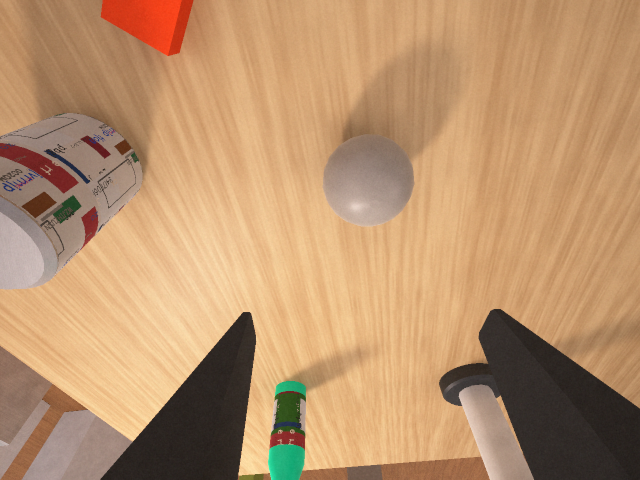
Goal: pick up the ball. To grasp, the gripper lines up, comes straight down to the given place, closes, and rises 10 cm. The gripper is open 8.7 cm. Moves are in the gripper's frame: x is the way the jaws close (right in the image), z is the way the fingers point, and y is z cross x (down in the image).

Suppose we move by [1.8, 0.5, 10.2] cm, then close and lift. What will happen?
It slips out of the fingers as they lift.

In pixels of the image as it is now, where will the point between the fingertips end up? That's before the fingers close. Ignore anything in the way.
[373, 201]

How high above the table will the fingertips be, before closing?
6.0 cm
